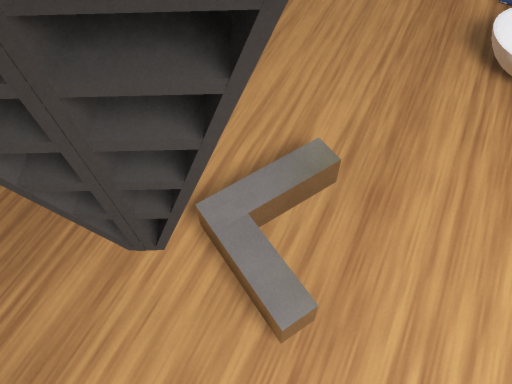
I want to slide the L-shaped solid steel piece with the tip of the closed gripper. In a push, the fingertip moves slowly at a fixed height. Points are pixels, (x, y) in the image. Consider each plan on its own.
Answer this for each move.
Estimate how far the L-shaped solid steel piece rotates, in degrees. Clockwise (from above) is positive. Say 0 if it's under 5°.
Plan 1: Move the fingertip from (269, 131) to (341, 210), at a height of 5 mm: 40
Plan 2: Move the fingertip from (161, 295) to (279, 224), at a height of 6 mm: 0
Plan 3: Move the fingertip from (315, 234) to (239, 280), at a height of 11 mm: 27
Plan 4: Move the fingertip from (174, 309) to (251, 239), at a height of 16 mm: 0
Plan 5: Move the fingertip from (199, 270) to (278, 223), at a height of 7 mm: 0
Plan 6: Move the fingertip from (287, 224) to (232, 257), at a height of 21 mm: 15
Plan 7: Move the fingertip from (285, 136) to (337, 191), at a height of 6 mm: 29
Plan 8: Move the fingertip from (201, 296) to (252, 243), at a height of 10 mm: 0
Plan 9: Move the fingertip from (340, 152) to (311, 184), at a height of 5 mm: 0
